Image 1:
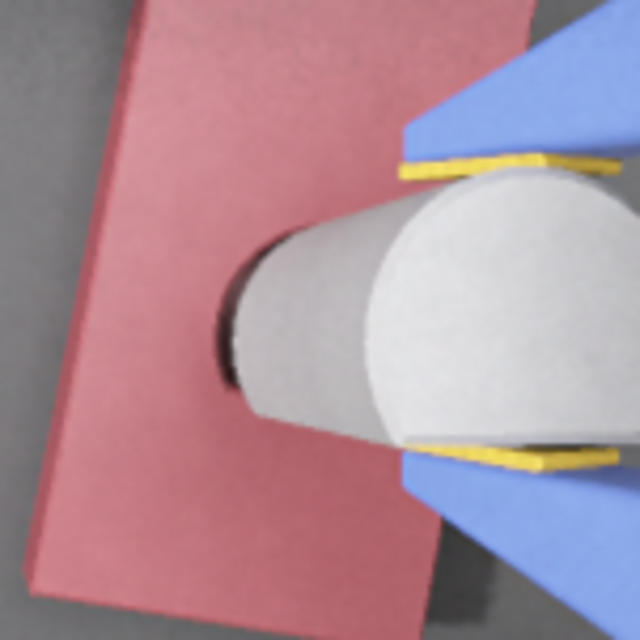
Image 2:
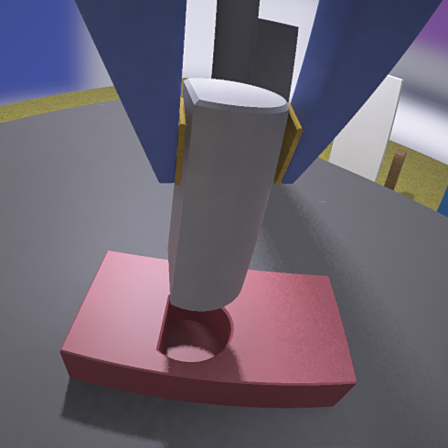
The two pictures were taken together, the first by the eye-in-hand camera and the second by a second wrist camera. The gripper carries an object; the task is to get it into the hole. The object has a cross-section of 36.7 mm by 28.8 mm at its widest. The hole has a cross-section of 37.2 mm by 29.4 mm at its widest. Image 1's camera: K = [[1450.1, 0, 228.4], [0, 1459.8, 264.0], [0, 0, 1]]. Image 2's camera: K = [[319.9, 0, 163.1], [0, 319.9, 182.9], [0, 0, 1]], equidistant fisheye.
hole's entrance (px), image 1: [327, 339]
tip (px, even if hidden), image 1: [351, 342]
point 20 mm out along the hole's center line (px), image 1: [360, 342]
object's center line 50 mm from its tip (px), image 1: [470, 342]
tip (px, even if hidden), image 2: [195, 276]
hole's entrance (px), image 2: [189, 324]
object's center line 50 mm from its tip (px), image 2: [216, 156]
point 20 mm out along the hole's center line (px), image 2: [194, 294]
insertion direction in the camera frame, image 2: [-0.04, 0.88, 0.48]
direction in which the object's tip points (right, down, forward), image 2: [-0.07, 0.88, 0.48]
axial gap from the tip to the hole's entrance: 26.9 mm
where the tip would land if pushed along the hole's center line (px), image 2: [189, 318]
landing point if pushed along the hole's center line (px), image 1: [308, 338]
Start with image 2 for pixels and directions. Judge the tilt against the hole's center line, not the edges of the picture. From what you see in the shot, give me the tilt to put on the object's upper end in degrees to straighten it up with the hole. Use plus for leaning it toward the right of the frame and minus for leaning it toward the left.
-2°
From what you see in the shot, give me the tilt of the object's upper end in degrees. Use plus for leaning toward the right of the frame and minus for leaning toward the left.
2°
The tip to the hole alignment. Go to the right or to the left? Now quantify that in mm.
right, 0.5 mm
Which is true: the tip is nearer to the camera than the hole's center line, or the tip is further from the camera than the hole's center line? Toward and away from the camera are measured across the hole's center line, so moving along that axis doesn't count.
further
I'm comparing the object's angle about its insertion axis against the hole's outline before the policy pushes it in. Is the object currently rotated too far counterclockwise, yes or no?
Yes.
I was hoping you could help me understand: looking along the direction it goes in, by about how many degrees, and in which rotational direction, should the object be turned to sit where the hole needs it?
11° clockwise
